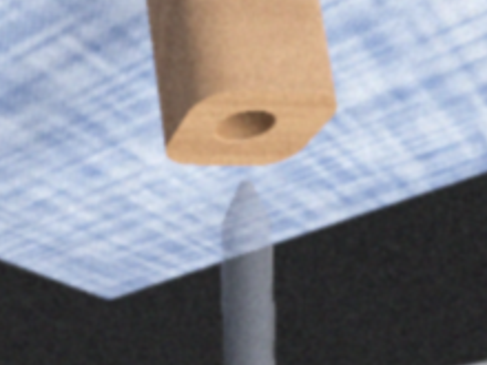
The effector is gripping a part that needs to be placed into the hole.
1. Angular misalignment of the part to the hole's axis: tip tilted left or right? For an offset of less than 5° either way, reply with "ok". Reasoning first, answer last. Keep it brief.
Tip at x=246, y=182
30 mm back along its center line: x=248, y=341
If it were straight, that would be at x=269, y=341
The difference has a component of 20.5 px left
At about 5.87 px/mm, that's 20.5 / 5.87 = 3.5 mm
Its back end leans asin(3.5 / 30) = 7° that way, so its tip points right
=> right
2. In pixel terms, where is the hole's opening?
x=245, y=126
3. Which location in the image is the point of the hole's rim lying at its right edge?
x=275, y=120
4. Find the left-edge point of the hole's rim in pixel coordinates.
x=215, y=133
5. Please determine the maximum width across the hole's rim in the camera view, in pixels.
61 px
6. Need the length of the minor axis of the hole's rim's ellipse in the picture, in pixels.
28 px
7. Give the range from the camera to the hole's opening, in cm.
18.2 cm
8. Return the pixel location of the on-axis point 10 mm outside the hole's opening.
x=252, y=177
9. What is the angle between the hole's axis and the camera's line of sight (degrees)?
62°
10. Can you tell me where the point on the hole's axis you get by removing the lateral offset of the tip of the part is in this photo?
x=252, y=179
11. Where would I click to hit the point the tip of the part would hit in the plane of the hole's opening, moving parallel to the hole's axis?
x=238, y=130
